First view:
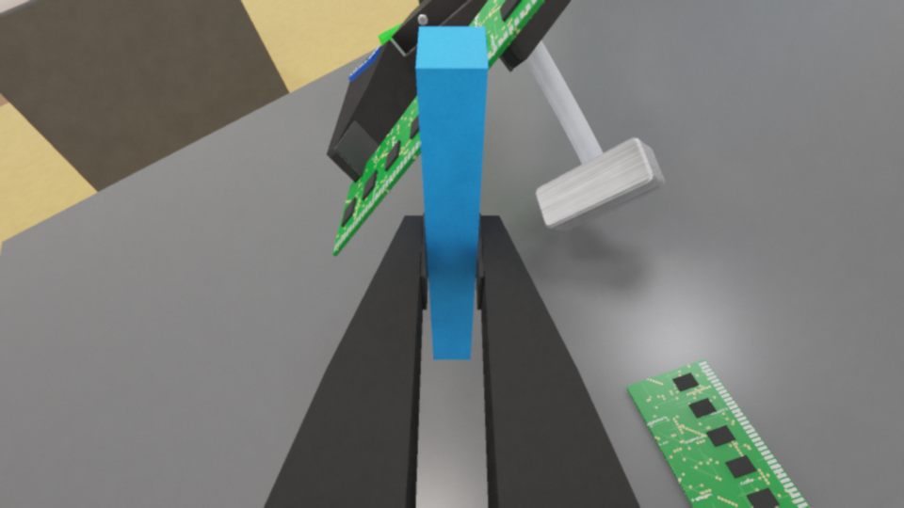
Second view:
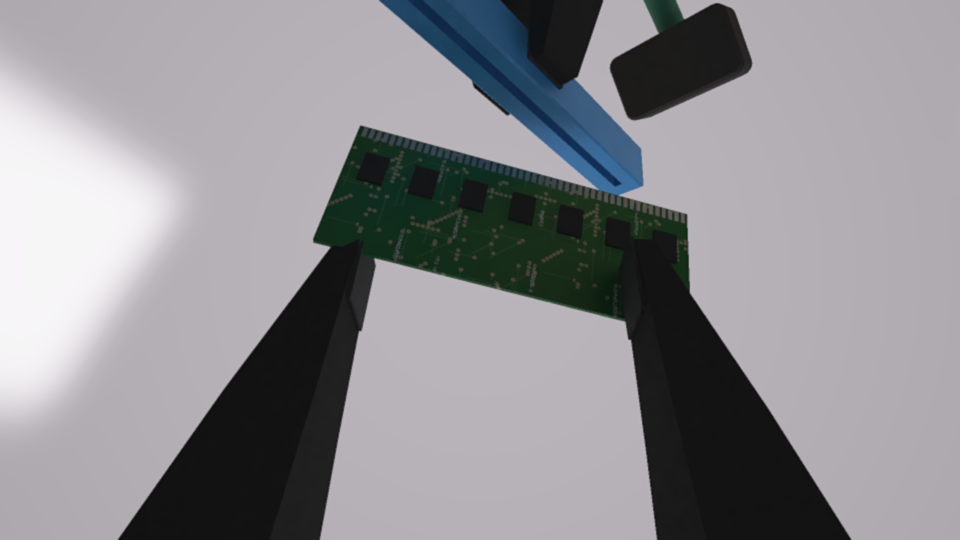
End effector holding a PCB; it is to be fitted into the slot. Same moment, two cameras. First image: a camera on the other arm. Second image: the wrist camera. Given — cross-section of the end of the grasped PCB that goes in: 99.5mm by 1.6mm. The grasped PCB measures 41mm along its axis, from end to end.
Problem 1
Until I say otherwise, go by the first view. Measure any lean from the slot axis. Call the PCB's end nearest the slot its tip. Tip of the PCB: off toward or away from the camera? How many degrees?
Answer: Toward, 9°

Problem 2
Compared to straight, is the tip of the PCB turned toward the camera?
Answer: Yes

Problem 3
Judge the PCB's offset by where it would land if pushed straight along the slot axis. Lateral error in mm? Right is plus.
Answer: -10.5 mm

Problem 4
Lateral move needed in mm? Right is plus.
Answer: 10.5 mm

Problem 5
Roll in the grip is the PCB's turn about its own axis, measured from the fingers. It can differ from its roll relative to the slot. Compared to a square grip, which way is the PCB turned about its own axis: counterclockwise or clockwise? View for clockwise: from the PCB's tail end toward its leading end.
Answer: clockwise

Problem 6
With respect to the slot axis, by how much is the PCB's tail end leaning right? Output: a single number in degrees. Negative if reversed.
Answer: 1

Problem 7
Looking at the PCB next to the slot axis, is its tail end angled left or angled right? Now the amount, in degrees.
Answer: 1 degree right

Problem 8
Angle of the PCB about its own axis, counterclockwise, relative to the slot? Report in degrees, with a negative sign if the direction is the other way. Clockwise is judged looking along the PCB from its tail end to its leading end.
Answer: 37

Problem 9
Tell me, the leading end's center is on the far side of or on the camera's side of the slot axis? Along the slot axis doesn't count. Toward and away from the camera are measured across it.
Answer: camera's side
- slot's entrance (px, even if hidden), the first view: [453, 216]
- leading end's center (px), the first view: [418, 151]
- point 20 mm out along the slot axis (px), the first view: [453, 169]
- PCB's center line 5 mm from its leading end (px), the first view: [419, 142]
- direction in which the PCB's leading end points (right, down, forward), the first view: [0.00, 0.67, -0.74]
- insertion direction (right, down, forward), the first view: [0.00, 0.78, -0.63]
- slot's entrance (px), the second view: [524, 100]
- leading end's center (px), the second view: [526, 171]
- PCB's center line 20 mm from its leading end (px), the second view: [517, 225]
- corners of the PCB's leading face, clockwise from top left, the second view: [369, 127], [679, 211], [676, 214], [369, 131]
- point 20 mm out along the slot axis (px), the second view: [521, 159]
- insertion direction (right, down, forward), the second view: [0.07, -0.90, 0.43]
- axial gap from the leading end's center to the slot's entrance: 11.4 mm
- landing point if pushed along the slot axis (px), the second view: [528, 141]
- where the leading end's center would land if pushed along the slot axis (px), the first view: [416, 179]

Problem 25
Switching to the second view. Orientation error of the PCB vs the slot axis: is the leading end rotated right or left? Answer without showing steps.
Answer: right

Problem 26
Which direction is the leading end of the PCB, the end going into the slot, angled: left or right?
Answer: right

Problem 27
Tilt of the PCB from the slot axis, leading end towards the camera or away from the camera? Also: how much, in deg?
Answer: 7 degrees away

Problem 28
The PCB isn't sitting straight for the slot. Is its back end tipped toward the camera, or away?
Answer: Toward
